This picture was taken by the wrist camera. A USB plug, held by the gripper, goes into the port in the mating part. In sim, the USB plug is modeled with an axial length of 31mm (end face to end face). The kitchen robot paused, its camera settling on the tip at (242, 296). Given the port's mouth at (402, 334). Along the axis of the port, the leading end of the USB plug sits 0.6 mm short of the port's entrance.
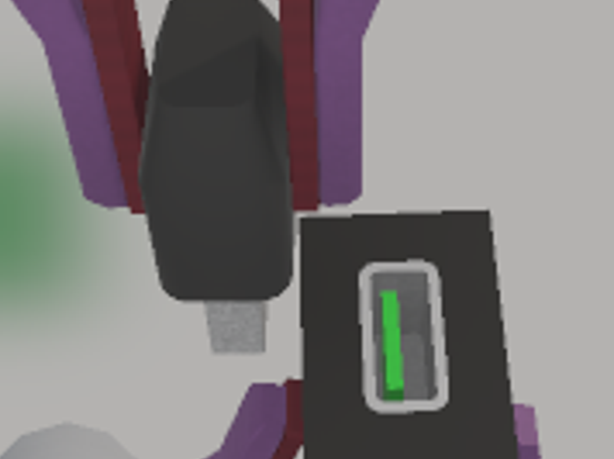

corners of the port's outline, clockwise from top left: (369, 272), (427, 270), (438, 399), (376, 402)
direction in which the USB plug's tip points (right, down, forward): [-0.01, 0.62, 0.78]
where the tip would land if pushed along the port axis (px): (242, 300)
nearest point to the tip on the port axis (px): (402, 330)
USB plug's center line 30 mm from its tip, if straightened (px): (206, 79)
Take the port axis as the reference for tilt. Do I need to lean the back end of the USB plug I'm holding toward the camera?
Yes.
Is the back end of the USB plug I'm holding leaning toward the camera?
No.
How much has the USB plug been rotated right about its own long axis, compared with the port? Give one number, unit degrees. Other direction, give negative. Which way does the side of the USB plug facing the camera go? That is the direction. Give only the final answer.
-1.8
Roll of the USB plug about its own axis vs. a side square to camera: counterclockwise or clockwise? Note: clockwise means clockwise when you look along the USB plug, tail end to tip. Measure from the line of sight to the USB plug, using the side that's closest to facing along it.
clockwise
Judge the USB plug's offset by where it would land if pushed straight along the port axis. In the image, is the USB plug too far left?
Yes
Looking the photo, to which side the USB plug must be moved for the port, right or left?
Right
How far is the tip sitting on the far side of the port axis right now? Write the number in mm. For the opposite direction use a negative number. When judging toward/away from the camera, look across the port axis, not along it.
4.4
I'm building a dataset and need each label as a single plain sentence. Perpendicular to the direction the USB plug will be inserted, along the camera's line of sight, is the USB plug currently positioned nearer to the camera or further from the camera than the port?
It is positioned further from the camera.
